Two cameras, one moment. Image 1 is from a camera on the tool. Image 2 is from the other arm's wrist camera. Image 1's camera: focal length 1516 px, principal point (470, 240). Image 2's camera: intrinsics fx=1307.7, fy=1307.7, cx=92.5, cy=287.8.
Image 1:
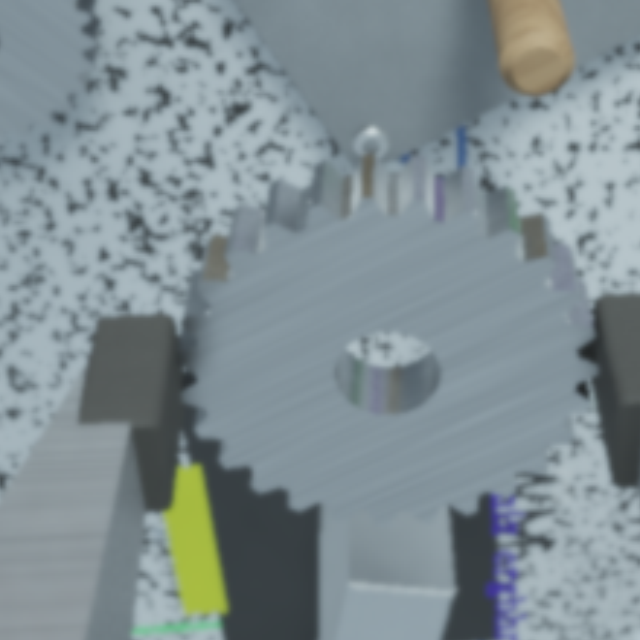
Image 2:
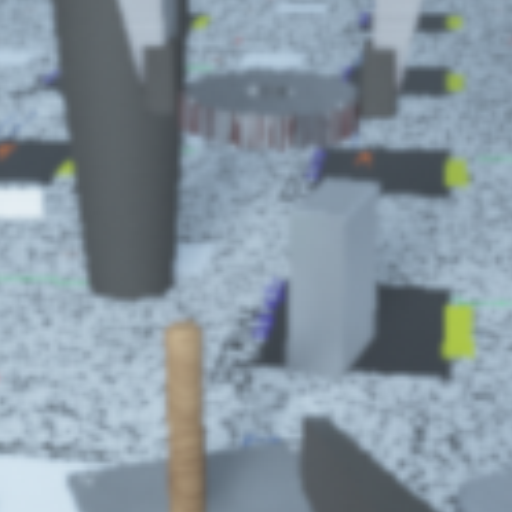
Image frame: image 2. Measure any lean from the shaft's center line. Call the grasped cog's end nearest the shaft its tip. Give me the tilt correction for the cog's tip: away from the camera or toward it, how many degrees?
Toward the camera, 1.7°

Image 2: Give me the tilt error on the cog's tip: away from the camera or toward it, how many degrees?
Away from the camera, 1.7°
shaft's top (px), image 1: (538, 70)
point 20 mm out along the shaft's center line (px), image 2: (181, 245)
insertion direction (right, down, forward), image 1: [-0.07, -0.58, 0.81]
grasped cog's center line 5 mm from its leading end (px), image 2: (270, 102)
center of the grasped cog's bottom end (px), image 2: (269, 124)
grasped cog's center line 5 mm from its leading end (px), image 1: (388, 358)
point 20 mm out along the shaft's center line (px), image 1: (557, 155)
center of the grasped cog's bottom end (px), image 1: (389, 326)
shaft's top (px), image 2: (183, 324)
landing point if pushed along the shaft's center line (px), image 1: (378, 79)
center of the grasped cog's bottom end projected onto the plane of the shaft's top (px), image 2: (268, 330)

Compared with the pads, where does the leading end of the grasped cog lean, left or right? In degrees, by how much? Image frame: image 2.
Can't tell exactly from this view: somewhere between 24.0° left and 6.0° right. A closer look or another angle would help.

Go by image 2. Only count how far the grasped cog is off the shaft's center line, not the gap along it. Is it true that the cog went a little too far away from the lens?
No

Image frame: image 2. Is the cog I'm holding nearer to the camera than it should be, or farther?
It's nearer than it should be.

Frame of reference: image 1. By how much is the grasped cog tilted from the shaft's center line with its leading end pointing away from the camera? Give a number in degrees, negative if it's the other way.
1.5
